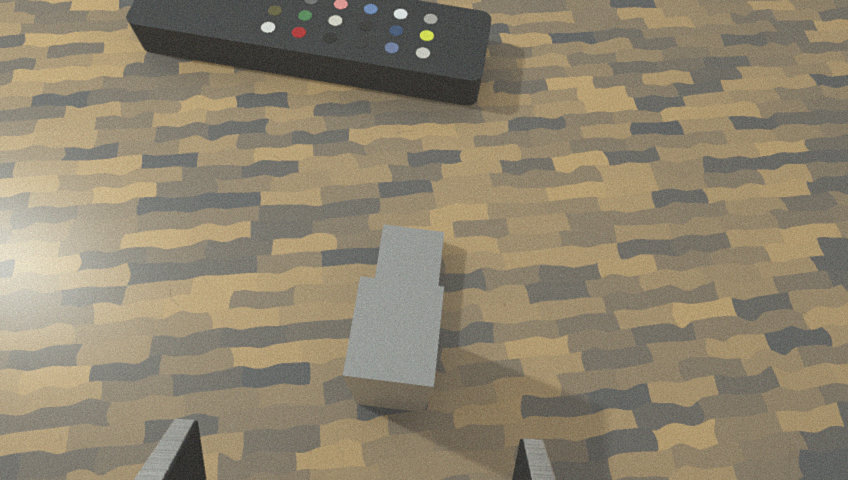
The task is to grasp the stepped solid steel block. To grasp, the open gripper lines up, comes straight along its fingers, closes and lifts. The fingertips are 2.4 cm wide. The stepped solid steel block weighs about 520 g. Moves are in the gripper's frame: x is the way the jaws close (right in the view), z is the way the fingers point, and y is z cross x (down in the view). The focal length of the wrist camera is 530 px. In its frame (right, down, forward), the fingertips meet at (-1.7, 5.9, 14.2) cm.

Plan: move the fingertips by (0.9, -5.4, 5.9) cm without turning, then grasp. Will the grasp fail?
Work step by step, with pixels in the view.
Open fingertips: (282, 189) and (537, 206)
Their height above the table: 7.2 cm
Way in: clear.
Between the pads: nothing. They close 1.2 cm to the side of it.
Answer: Yes.

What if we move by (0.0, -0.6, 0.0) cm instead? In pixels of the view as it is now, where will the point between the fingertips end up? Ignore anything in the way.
(359, 444)
